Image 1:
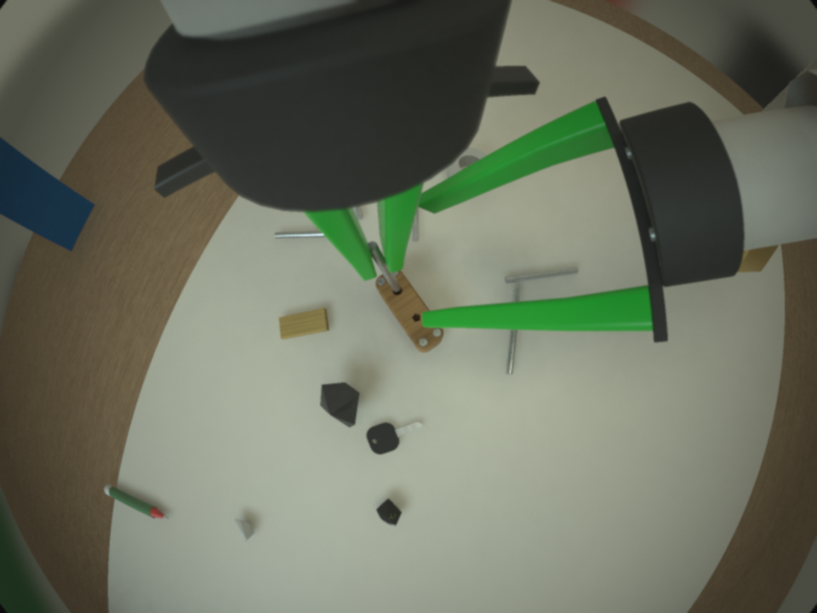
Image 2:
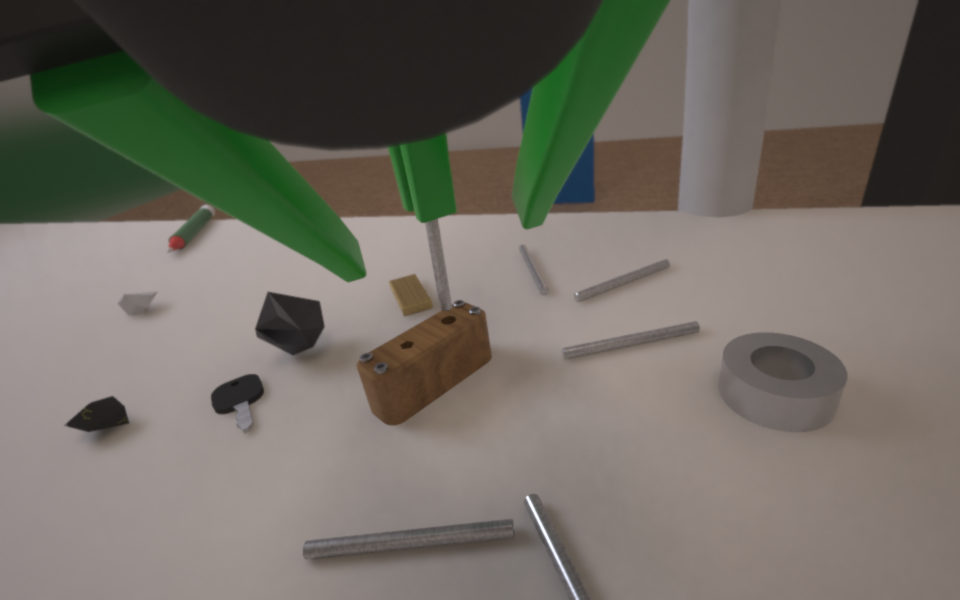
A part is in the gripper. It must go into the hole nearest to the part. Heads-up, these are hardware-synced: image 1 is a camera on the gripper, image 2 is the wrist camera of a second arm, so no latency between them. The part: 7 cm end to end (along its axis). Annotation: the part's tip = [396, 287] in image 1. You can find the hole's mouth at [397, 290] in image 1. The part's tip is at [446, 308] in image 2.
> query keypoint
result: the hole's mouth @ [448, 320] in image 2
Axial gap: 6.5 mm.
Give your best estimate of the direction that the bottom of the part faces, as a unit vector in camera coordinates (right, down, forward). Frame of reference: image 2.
[0.12, 0.90, 0.41]
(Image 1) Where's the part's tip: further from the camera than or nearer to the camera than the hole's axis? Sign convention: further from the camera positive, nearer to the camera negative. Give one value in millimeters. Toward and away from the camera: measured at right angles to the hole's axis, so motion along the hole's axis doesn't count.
0
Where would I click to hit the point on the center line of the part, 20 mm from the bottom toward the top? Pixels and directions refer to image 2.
[439, 269]
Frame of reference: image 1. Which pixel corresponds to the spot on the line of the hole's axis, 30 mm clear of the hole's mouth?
[392, 277]
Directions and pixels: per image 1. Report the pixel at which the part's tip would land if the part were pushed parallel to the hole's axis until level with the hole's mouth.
[397, 290]
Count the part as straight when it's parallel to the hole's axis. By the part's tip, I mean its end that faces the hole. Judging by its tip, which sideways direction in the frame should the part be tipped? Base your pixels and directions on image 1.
Left
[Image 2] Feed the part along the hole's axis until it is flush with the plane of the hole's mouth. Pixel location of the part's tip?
[448, 320]
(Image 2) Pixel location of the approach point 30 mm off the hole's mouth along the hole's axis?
[437, 263]
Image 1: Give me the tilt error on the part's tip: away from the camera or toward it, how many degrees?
Toward the camera, 3°
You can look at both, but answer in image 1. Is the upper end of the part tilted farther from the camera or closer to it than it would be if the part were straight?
farther
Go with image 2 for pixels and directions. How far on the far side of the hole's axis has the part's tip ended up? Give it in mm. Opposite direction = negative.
0
